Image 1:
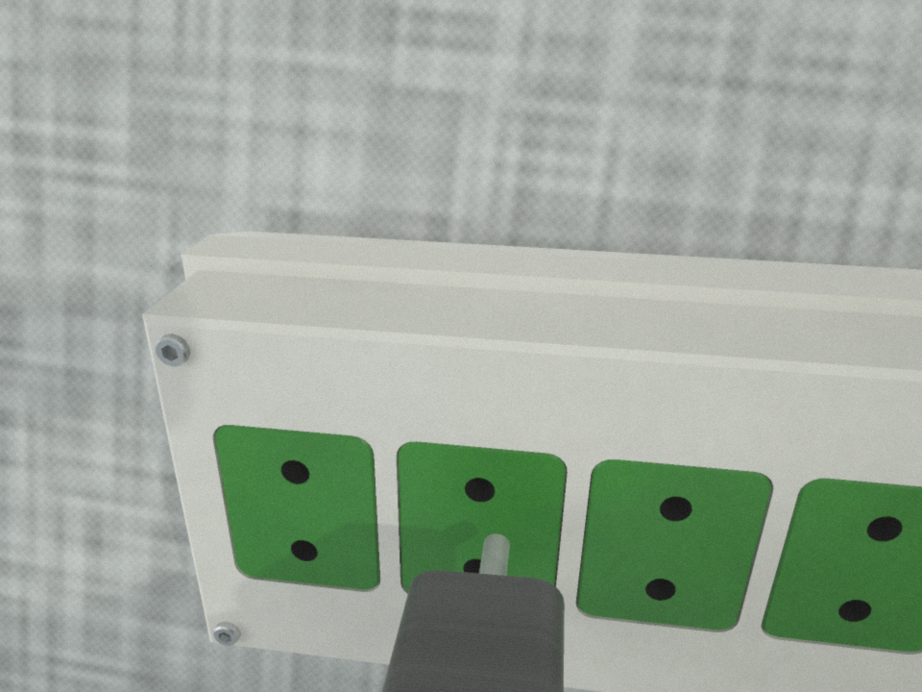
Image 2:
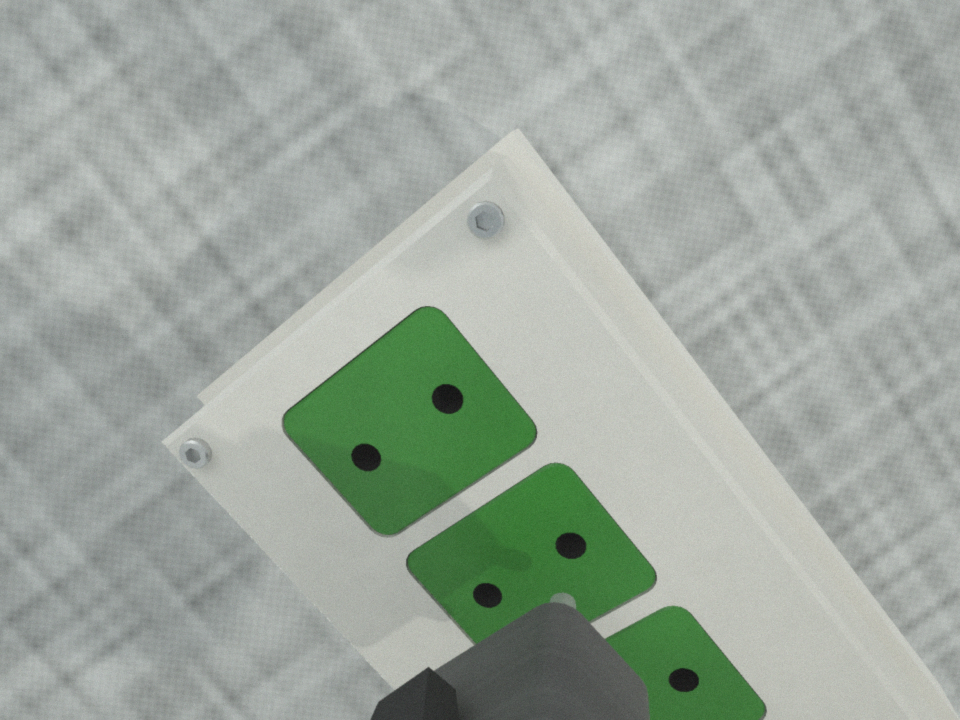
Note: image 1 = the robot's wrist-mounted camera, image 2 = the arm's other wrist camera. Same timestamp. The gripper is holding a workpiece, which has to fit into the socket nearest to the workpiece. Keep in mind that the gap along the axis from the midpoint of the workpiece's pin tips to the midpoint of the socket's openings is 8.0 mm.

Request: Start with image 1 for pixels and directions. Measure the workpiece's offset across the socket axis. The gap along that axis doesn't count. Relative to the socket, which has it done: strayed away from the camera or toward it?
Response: away
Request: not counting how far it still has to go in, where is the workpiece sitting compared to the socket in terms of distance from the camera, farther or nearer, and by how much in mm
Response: farther, 3.9 mm
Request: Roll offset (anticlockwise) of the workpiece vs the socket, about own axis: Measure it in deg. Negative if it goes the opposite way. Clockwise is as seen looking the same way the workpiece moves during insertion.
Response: +2
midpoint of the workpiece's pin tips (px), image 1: (497, 583)
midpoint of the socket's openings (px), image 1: (478, 531)
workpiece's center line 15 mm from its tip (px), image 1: (488, 653)
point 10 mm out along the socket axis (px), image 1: (471, 570)
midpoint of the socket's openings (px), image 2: (528, 571)
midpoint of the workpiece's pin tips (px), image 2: (519, 628)
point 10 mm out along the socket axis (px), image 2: (522, 606)
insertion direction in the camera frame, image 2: [0.15, -0.33, 0.93]
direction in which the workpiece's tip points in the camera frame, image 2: [0.15, -0.33, 0.93]
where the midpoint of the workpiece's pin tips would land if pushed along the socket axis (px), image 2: (524, 599)
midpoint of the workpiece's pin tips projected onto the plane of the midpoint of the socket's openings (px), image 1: (501, 551)
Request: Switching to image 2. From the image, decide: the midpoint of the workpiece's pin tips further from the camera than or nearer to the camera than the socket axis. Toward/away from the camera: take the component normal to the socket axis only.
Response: further
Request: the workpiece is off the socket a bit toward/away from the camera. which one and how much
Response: away, 6.1 mm
